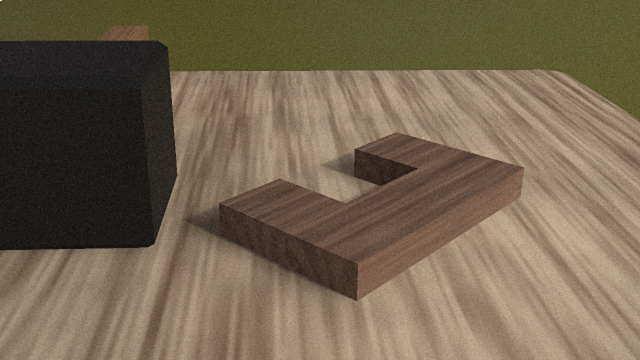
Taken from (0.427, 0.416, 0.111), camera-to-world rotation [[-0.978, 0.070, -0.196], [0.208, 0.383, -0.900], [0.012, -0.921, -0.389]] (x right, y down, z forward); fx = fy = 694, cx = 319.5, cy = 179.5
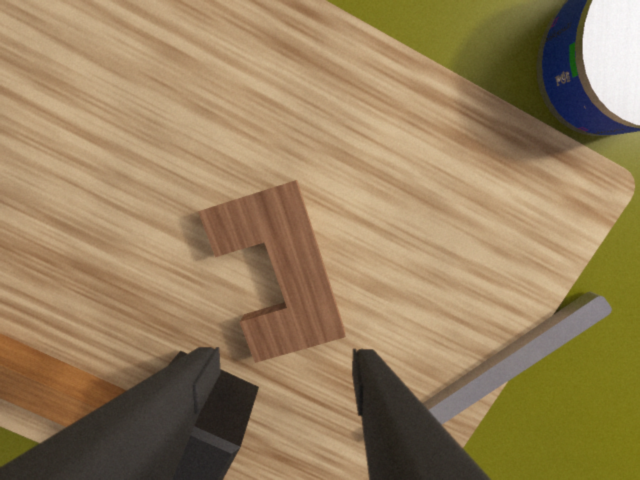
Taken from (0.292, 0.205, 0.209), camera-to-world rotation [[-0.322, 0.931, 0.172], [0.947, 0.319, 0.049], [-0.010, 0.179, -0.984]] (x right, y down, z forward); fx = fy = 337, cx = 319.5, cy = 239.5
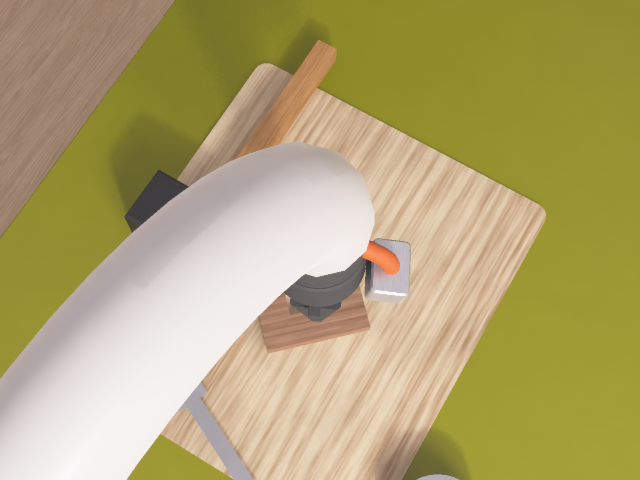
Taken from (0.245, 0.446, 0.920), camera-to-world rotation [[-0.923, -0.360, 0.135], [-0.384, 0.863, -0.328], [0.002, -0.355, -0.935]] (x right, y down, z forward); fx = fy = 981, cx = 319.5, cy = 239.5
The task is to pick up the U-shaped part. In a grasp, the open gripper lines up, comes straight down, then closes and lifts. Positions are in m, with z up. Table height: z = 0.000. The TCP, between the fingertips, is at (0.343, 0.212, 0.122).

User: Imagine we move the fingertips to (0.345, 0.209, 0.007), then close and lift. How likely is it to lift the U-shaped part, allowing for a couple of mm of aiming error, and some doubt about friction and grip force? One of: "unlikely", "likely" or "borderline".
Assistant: borderline

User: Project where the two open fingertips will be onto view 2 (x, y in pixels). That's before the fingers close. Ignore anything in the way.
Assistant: (270, 262) and (330, 263)

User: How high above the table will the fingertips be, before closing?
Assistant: 0.007 m
